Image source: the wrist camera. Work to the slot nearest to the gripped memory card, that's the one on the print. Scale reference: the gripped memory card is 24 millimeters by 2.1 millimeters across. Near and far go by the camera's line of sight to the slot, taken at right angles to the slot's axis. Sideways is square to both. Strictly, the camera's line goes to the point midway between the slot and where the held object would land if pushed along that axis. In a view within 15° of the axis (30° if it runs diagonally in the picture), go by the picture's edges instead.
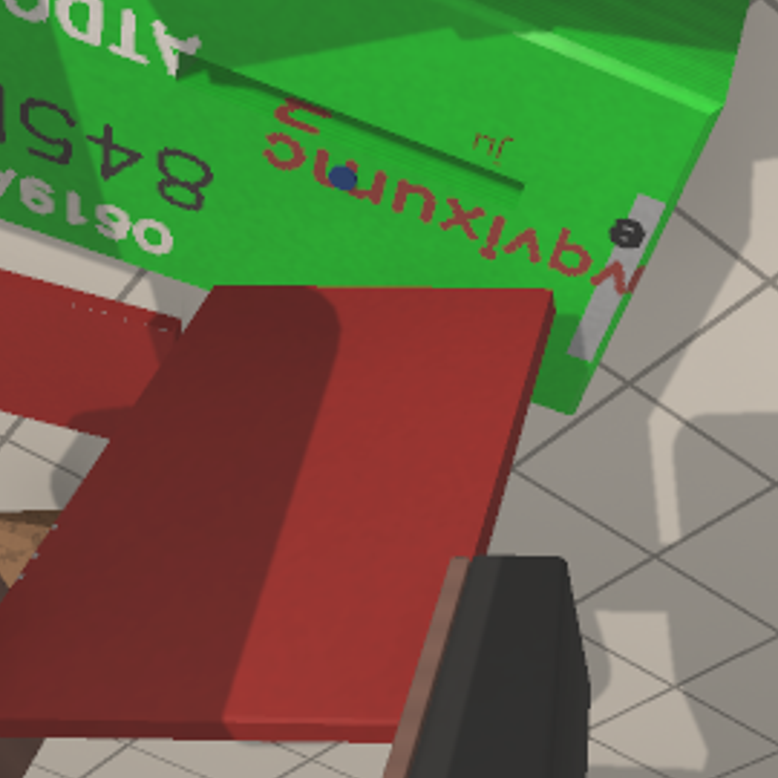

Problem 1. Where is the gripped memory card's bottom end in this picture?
[387, 296]

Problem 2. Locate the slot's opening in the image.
[353, 133]

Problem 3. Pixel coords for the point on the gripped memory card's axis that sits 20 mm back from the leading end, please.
[277, 526]

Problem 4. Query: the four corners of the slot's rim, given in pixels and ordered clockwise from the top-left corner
[178, 49], [525, 183], [515, 211], [175, 82]

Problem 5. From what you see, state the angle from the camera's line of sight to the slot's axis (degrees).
42.7

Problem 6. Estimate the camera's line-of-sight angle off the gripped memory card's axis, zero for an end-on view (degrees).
45.3

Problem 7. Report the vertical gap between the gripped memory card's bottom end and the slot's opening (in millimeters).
6.8

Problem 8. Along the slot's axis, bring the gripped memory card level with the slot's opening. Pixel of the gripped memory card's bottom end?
[420, 236]

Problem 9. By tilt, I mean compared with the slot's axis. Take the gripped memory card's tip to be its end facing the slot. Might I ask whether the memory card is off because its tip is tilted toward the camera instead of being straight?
No

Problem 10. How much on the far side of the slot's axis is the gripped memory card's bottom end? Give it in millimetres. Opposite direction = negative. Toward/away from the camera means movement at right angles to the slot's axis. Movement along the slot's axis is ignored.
+5.9

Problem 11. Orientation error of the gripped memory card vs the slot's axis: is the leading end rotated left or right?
left

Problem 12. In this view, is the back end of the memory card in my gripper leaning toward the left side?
No

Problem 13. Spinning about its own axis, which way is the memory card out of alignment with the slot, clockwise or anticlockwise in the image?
It's out anticlockwise.

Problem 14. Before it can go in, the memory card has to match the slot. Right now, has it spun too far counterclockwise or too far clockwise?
counterclockwise
